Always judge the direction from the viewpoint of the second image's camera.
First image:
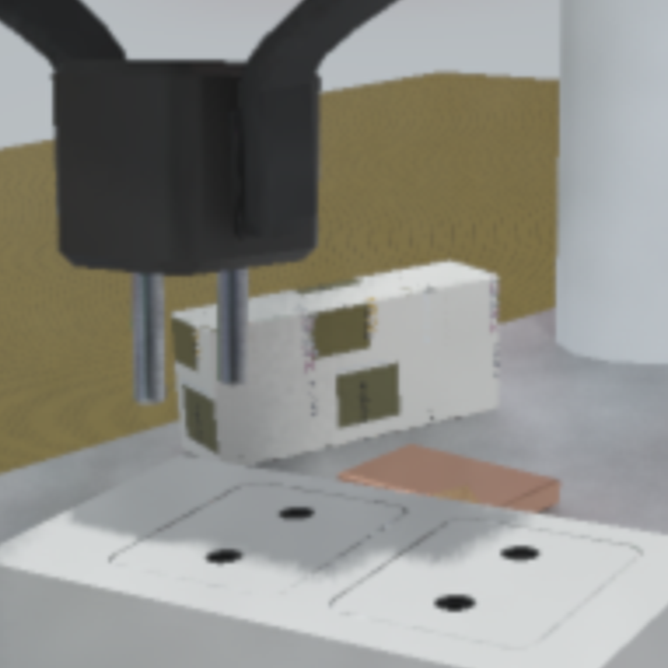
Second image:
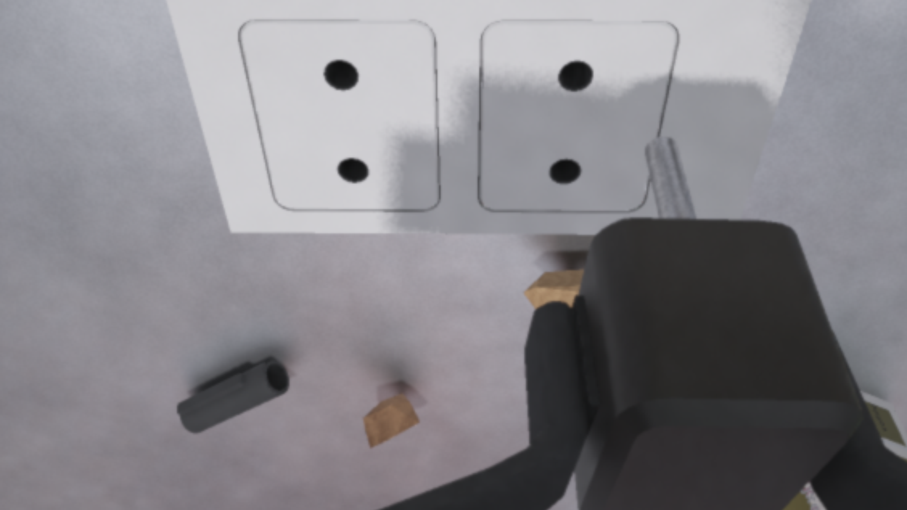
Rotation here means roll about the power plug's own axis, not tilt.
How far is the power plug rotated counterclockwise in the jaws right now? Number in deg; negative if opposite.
4
